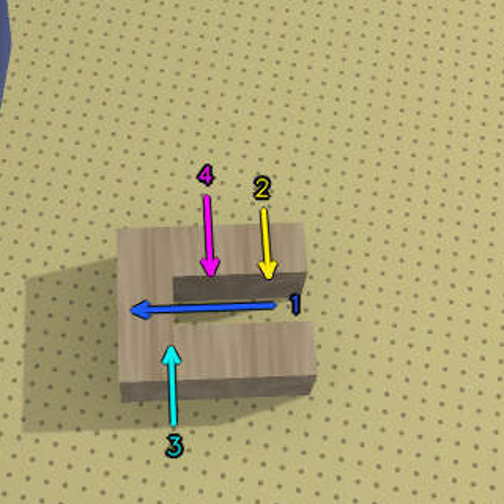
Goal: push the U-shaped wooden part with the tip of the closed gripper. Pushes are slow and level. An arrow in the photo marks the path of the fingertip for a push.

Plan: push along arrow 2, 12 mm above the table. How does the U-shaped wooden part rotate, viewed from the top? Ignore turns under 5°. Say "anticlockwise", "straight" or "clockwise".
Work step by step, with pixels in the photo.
The push goes from [263, 210] to [268, 276].
In the photo, it goes mostly down.
The center of mass is at [205, 312].
The push's line passes right of the center of mass.
Pushing down, right of the center of mass, turns it clockwise.
Answer: clockwise
